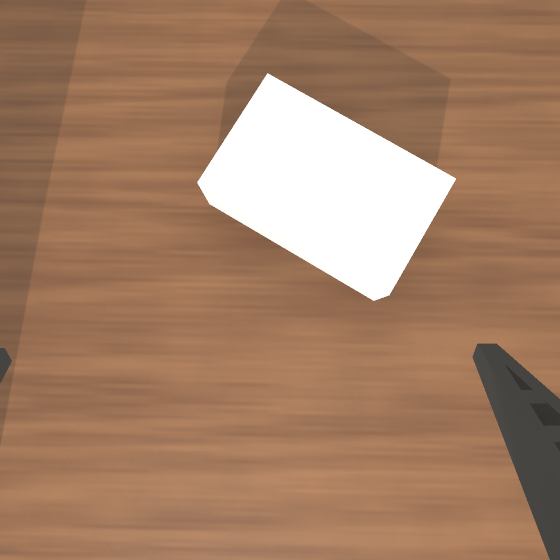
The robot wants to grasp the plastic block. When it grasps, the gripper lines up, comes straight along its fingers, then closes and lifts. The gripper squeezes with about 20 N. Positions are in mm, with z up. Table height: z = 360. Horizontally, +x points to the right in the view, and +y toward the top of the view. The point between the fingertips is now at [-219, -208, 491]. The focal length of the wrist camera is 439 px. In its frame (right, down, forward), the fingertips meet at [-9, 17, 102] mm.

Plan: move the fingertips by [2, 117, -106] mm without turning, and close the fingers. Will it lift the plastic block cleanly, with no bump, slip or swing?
No

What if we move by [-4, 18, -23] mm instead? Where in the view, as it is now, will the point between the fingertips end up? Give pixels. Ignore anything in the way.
[236, 286]

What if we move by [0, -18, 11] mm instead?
[234, 446]

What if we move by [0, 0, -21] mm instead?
[247, 349]

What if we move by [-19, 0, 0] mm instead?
[159, 352]

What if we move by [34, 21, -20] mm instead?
[369, 274]

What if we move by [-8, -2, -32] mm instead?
[225, 356]

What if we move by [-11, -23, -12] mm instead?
[201, 443]
